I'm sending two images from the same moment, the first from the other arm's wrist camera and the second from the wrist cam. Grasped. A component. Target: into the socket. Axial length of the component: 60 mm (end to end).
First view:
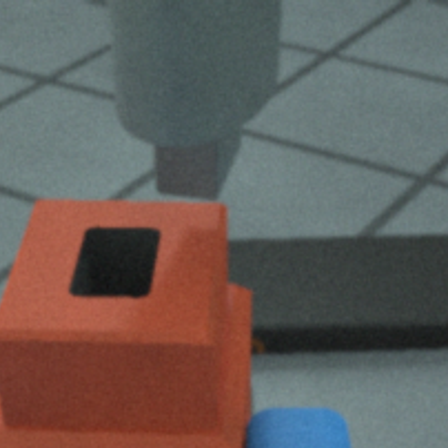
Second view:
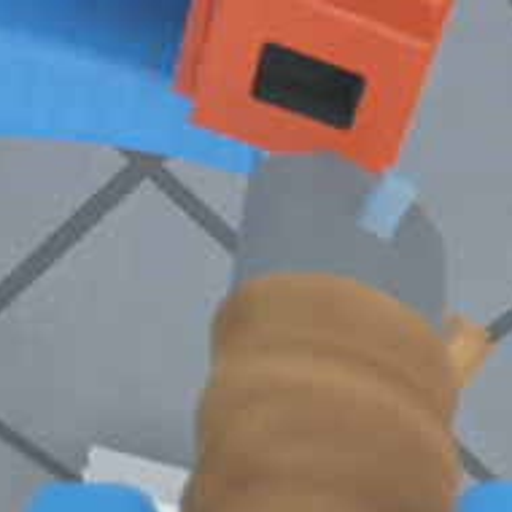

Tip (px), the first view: [200, 169]
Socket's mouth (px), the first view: [116, 260]
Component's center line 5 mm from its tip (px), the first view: [199, 81]
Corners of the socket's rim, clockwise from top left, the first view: [86, 226], [162, 228], [149, 298], [66, 296]
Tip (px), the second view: [352, 186]
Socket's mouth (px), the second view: [307, 87]
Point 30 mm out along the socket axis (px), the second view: [291, 330]
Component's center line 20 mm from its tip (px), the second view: [338, 347]
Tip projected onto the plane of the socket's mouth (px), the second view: [352, 164]
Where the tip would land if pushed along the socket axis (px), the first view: [201, 220]

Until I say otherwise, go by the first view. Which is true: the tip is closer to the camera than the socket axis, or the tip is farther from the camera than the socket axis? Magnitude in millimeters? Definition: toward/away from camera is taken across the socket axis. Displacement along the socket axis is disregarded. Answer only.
4.3 mm farther

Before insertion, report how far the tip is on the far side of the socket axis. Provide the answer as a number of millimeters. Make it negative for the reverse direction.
4.3

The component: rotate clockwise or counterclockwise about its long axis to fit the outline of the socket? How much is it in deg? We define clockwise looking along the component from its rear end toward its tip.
10° counterclockwise

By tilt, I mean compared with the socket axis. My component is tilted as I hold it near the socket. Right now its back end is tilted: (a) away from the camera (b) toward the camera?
b

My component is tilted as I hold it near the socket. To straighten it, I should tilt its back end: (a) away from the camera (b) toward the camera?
a

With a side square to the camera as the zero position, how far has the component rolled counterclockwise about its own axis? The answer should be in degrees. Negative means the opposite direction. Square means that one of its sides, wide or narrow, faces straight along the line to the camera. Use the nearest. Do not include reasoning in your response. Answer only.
-14

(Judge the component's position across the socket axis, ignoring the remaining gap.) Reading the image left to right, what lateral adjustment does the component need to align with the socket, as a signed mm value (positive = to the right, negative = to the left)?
-5.1 mm

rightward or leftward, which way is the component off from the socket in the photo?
rightward

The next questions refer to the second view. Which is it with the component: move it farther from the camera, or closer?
Move it closer to the camera, 5.6 mm.

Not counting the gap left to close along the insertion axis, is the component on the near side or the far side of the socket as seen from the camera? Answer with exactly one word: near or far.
far
